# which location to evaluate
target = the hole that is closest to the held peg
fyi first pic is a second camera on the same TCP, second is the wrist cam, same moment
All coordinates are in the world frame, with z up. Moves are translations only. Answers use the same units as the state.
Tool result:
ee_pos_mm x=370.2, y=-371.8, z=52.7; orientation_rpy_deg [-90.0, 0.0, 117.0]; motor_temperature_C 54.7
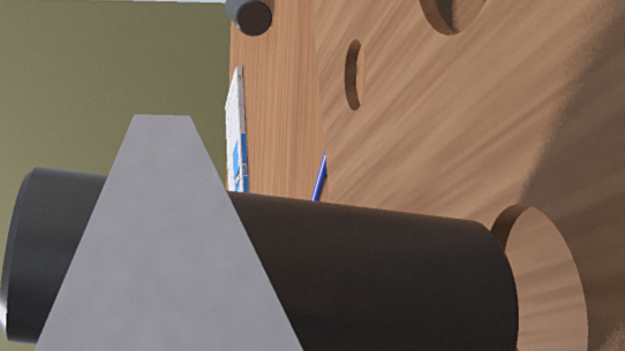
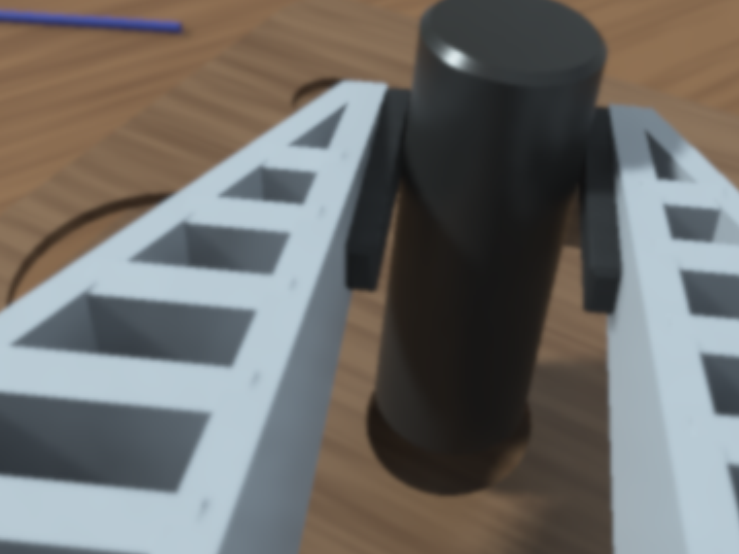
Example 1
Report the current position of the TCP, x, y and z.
x=370.2, y=-371.8, z=52.7
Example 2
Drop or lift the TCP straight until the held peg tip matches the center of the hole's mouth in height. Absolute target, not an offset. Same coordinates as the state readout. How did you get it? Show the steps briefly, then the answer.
Now at x=370.2, y=-371.8, z=52.7
Move by x=0.0, y=0.0, z=-5.0
x: 370.2 + 0.0 = 370.2
y: -371.8 + 0.0 = -371.8
z: 52.7 - 5.0 = 47.7
Answer: x=370.2, y=-371.8, z=47.7
